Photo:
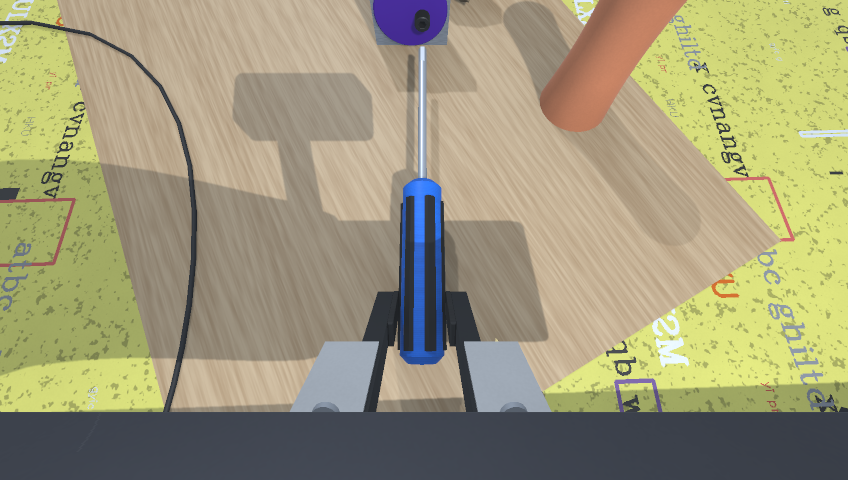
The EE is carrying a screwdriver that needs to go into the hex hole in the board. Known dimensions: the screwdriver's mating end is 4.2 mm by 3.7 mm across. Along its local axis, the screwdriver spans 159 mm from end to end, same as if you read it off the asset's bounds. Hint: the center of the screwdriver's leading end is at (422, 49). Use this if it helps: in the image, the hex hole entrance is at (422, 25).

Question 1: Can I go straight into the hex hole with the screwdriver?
Yes. It's lined up and straight, so push it straight in.
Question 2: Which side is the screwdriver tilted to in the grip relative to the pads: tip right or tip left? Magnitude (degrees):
0 degrees
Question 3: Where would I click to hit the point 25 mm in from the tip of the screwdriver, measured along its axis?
(422, 86)
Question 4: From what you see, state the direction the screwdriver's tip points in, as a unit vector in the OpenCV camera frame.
[0.00, -0.96, 0.28]
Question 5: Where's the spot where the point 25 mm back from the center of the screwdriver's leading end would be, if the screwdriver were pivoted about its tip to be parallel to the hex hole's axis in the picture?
(422, 86)
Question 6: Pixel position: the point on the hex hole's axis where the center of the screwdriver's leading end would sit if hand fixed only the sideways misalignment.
(422, 49)
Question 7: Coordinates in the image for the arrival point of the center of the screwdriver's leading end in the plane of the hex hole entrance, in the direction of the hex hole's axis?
(422, 25)
